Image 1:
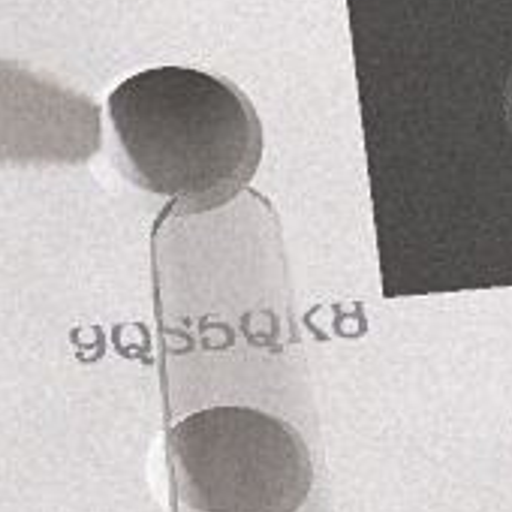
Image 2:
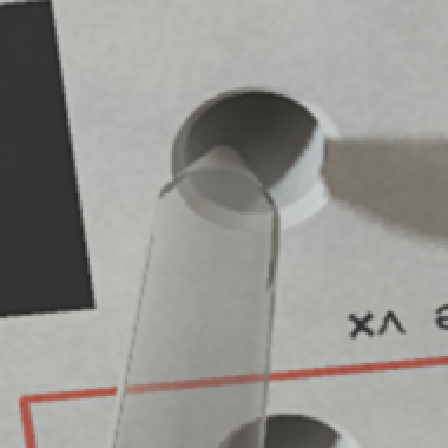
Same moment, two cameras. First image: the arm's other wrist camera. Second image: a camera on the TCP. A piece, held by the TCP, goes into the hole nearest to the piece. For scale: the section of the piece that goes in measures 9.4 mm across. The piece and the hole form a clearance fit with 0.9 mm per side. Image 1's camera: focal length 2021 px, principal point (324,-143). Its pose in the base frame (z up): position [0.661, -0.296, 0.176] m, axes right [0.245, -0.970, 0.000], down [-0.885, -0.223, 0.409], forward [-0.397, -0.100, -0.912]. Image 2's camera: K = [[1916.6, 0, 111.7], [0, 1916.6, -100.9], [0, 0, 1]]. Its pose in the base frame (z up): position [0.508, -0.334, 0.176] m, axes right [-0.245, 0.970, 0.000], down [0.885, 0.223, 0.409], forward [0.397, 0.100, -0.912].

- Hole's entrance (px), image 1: (172,140)
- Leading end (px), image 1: (208,175)
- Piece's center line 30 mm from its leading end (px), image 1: (244,446)
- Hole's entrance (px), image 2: (256,161)
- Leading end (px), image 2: (223,159)
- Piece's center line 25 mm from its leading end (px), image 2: (195,373)
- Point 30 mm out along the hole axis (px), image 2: (289,416)
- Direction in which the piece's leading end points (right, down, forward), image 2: [0.12, -0.42, 0.90]
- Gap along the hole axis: 2.3 mm
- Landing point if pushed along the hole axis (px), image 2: (222,143)
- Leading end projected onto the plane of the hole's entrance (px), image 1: (209,158)
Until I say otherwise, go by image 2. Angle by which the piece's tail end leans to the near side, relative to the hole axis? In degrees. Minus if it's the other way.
0
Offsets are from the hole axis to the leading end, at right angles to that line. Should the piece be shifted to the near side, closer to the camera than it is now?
No
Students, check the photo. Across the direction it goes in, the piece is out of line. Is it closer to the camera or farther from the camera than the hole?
Closer
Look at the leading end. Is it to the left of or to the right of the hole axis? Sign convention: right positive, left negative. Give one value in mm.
-2.5
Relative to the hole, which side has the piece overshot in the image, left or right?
Left
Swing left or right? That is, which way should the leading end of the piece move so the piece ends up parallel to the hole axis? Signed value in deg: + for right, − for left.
-7
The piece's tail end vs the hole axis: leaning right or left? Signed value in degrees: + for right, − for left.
-7
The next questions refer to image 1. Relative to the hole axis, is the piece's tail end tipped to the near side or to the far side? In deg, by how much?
Near side, 2°
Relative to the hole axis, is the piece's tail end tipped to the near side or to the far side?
Near side
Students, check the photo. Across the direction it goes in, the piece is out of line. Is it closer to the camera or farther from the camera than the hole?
Farther
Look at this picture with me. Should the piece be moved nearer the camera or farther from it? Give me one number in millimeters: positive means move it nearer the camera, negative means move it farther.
+1.3 mm
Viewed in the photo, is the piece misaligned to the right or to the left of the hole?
Right
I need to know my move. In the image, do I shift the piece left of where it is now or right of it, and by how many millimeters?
Left of it, 2.9 mm
